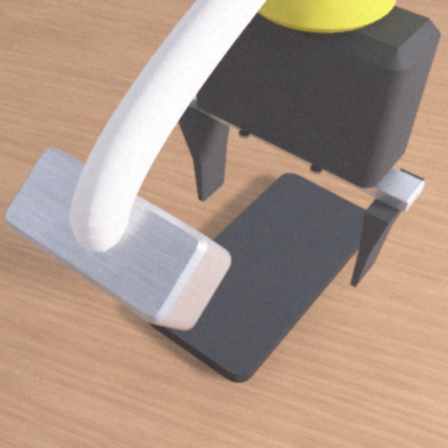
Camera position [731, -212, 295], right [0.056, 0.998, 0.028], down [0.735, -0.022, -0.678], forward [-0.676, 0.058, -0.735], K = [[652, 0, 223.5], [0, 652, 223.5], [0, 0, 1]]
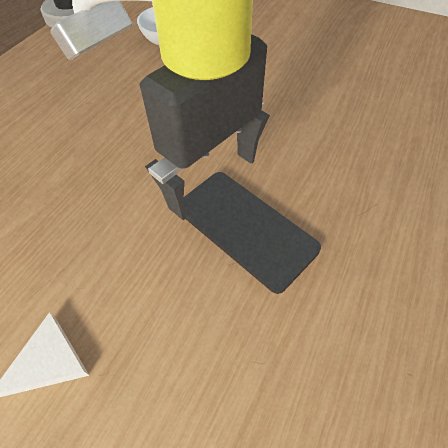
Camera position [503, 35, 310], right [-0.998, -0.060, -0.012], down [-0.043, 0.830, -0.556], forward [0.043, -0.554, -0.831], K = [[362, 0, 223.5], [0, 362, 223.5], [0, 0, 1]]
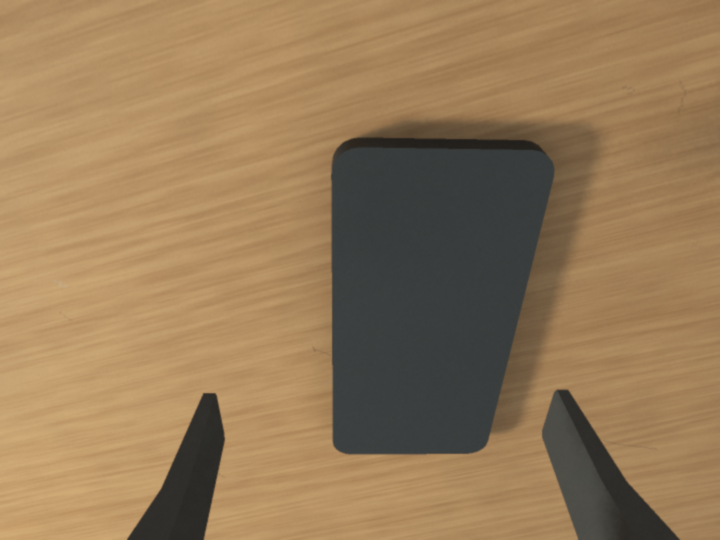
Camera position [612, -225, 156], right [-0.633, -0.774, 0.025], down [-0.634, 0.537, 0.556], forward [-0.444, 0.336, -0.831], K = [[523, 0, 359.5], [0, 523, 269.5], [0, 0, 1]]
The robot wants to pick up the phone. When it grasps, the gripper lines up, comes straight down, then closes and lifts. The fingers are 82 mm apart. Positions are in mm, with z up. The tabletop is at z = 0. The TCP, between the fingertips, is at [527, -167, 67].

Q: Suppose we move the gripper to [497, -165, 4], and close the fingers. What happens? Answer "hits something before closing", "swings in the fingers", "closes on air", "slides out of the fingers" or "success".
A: success

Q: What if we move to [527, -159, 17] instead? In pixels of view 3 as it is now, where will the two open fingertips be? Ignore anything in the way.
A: [233, 308] and [478, 306]

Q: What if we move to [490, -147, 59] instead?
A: [272, 484] and [537, 480]

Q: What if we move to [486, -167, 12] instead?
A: [333, 355] and [552, 353]

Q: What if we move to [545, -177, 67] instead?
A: [195, 356] and [552, 353]

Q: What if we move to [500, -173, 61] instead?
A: [314, 438] and [606, 435]
